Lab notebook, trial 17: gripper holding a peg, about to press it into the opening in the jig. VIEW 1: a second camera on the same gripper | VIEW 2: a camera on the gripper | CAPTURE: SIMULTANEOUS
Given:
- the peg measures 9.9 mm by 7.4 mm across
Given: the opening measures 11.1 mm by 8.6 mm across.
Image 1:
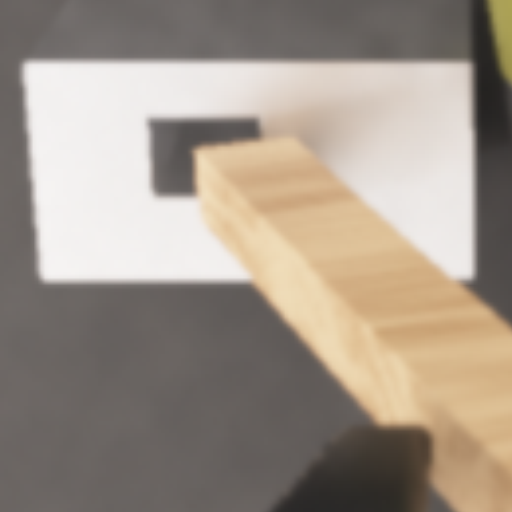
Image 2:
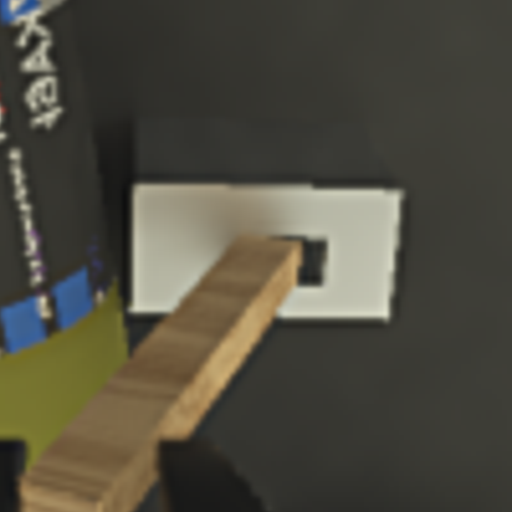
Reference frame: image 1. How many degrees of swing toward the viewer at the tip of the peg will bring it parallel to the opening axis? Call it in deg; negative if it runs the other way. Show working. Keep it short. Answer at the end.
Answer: Tip at (246, 178)
50 mm back along its center line: (425, 356)
If it were straight, that would be at (185, 387)
The difference has a component of 81.4 px toward the viewer
At about 11.68 px/mm, that's 81.4 / 11.68 = 7.0 mm
Its back end leans asin(7.0 / 50) = 8° that way, so its tip points away from the viewer
So: 8
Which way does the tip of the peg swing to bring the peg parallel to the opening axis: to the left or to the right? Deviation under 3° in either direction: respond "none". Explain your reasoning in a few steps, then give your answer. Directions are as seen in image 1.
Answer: Tip at (246, 178)
50 mm back along its center line: (425, 356)
If it were straight, that would be at (185, 387)
The difference has a component of 219.5 px to the right
At about 12.79 px/mm, that's 219.5 / 12.79 = 17.2 mm
Its back end leans asin(17.2 / 50) = 20° that way, so its tip points to the left
So: Right
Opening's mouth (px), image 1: (206, 159)
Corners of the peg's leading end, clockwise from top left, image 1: (195, 148), (292, 136), (295, 207), (199, 220)
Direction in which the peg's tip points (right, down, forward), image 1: [-0.40, -0.32, 0.86]
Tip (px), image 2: (269, 257)
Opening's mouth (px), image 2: (292, 261)
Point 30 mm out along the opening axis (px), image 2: (314, 339)
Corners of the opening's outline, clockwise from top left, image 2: (260, 236), (327, 238), (323, 286), (257, 284)
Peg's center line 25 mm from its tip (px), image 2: (221, 317)
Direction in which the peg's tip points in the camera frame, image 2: [0.40, -0.41, 0.82]
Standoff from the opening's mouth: 2.0 mm
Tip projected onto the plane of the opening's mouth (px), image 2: (268, 253)
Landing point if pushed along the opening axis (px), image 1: (247, 171)
